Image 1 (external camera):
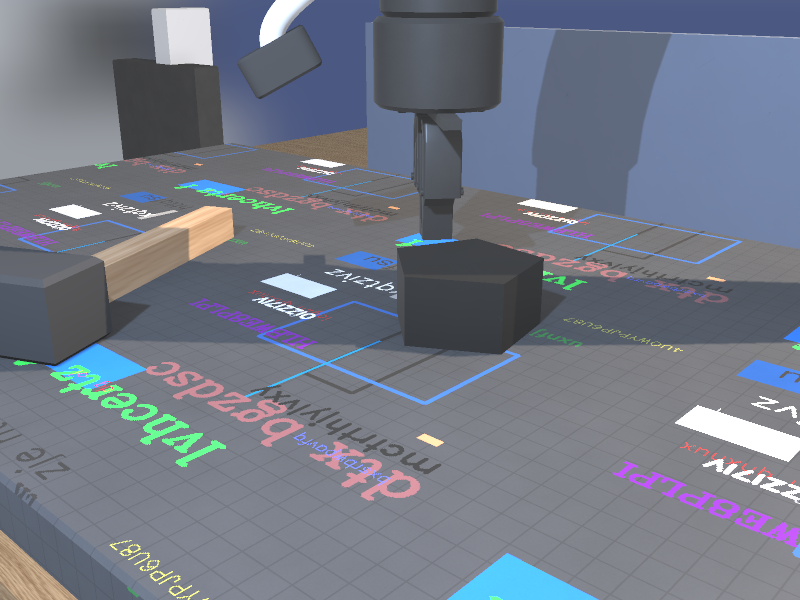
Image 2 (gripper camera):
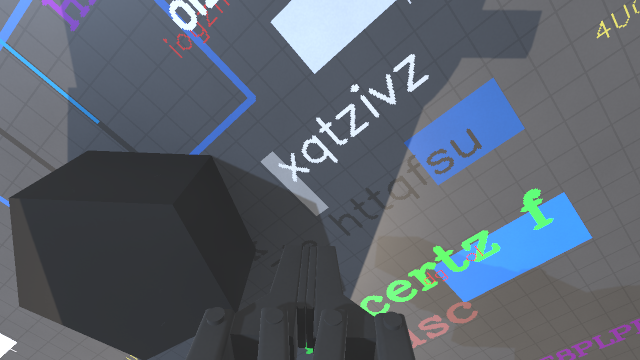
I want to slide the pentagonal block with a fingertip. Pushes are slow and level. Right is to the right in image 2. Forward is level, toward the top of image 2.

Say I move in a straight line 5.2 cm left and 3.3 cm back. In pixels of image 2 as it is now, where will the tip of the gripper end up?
[182, 326]

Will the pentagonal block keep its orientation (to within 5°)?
No.

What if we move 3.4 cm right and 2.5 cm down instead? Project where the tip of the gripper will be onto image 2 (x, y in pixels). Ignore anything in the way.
[394, 226]

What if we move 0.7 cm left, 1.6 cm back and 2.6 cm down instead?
[298, 253]

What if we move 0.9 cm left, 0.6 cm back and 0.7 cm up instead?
[283, 293]
